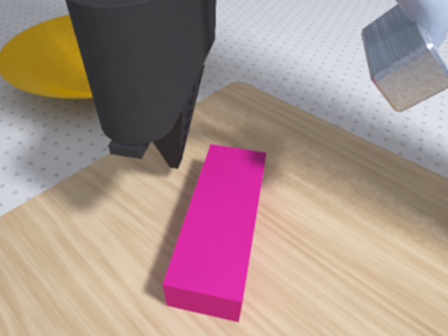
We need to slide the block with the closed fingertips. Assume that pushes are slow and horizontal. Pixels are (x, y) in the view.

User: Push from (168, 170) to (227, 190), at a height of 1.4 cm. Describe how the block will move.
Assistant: It slides, and turns clockwise by about 20° (seen from above).
